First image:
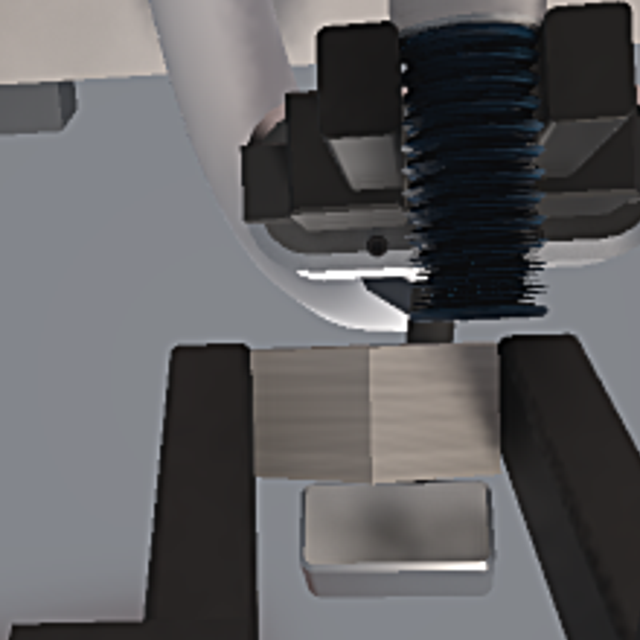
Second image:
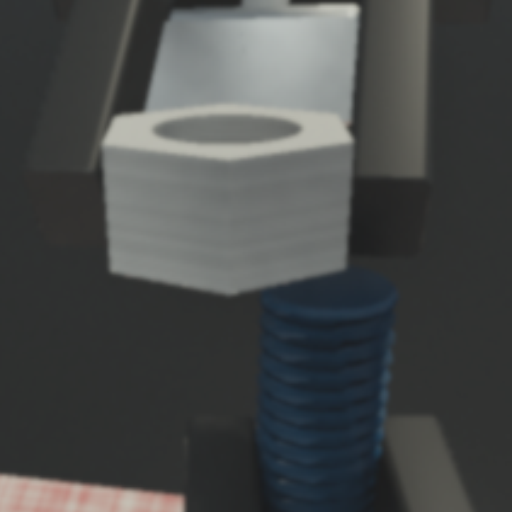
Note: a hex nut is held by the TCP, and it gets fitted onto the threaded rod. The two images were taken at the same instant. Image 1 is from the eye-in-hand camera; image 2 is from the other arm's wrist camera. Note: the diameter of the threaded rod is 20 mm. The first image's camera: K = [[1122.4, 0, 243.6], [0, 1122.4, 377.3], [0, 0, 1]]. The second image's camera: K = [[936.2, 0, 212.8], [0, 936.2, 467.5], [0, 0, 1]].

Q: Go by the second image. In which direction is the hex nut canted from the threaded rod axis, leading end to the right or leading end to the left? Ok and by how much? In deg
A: 1° right
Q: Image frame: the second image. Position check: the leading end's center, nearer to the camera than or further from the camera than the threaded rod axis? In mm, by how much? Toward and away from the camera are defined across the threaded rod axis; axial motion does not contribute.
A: 4.7 mm further
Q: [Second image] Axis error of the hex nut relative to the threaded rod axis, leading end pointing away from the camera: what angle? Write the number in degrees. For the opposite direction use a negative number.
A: -1
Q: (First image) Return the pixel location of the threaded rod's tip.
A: (478, 319)
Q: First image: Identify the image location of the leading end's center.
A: (374, 346)
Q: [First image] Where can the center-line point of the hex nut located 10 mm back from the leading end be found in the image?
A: (376, 418)
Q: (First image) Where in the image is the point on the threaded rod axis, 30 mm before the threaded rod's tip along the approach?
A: (485, 530)
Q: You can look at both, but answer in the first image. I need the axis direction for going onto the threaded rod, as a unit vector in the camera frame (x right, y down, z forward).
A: [-0.04, -1.00, -0.03]
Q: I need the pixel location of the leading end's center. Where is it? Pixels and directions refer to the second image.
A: (227, 250)
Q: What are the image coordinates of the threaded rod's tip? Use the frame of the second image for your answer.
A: (329, 285)
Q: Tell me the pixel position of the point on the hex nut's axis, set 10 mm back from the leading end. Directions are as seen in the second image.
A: (227, 180)
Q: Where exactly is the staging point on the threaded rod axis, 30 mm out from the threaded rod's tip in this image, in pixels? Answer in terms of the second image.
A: (344, 56)
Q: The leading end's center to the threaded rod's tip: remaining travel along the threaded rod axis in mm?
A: 3.1 mm
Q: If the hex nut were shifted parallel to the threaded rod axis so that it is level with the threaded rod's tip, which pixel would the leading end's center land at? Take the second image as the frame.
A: (227, 270)
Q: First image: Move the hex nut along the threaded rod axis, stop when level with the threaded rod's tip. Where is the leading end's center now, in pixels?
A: (373, 323)
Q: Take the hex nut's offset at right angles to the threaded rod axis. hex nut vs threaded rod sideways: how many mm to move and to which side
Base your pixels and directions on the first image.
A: 14.4 mm, right
